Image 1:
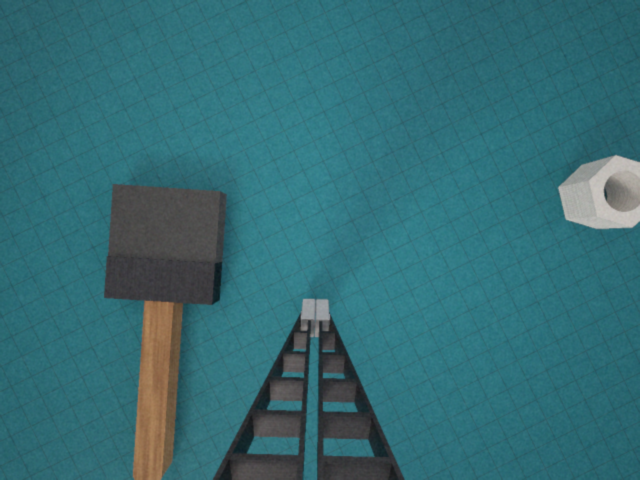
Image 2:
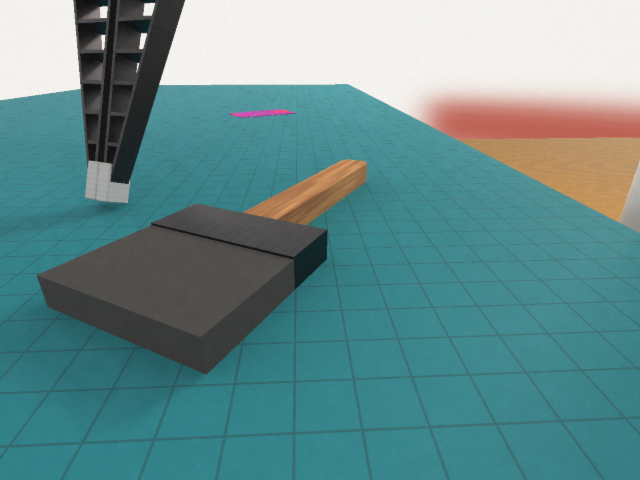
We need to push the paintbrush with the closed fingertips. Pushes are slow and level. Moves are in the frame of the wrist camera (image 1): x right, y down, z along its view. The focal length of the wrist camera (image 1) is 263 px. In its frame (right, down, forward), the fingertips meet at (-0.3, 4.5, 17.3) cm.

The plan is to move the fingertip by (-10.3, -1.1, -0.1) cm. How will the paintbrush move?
It slides along with almost no turn.
